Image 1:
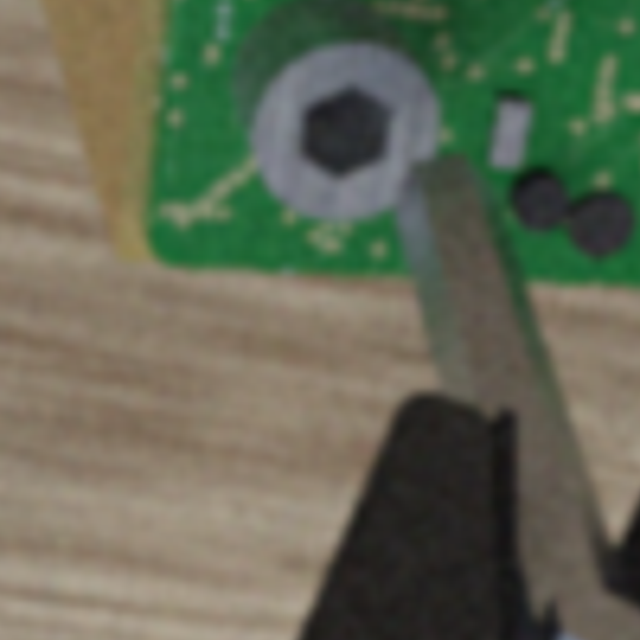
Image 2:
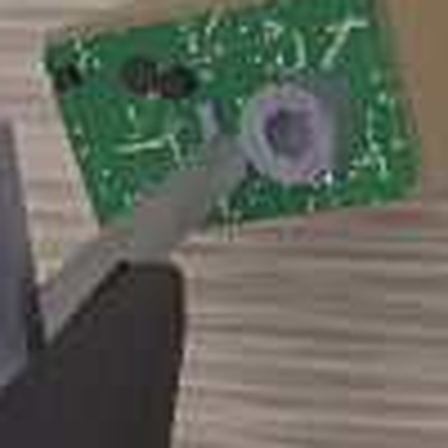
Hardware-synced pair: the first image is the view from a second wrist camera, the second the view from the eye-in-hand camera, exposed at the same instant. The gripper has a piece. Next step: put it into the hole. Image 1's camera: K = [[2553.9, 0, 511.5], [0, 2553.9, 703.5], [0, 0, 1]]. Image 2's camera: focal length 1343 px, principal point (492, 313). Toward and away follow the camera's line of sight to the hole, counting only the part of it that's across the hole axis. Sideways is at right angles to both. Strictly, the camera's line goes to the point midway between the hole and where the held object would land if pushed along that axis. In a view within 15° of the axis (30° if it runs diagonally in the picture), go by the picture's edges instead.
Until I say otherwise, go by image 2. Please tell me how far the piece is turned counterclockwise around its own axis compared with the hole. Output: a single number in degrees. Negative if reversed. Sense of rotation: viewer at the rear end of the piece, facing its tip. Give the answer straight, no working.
-13
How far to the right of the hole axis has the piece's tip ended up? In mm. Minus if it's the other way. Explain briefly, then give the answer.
Tip at (223, 157), hole at (286, 134)
Gap along the axis ≈ 10.8 mm
Pushed straight in, it lands at (251, 139)
Its miss has a component of 35.1 px left
Scale that way ≈ 5.65 px/mm
Offset = 35.1 / 5.65 = 6.2 mm
Final answer: -6.2
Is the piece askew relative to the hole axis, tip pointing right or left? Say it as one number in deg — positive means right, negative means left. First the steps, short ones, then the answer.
Tip at (223, 157)
50 mm back along its center line: (101, 276)
If it were straight, that would be at (51, 267)
The difference has a component of 47.9 px right
At about 7.2 px/mm, that's 47.9 / 7.2 = 6.7 mm
Its rear end leans asin(6.7 / 50) = 8° that way, so its tip points left
Final answer: -8
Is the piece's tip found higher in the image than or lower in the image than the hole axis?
Lower
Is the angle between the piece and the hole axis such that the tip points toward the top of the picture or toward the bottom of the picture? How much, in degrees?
1° up
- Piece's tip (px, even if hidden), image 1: (443, 195)
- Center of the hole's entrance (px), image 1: (347, 134)
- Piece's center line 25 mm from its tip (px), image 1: (480, 323)
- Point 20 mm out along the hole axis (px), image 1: (396, 239)
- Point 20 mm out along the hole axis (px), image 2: (234, 169)
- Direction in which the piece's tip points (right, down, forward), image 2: [0.12, -0.40, 0.91]
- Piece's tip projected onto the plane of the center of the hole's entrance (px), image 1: (415, 140)
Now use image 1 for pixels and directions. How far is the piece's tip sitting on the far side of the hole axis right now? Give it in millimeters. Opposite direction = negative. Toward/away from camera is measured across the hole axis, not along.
+3.6
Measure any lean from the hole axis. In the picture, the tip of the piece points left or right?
right
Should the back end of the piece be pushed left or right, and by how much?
Right, 5°
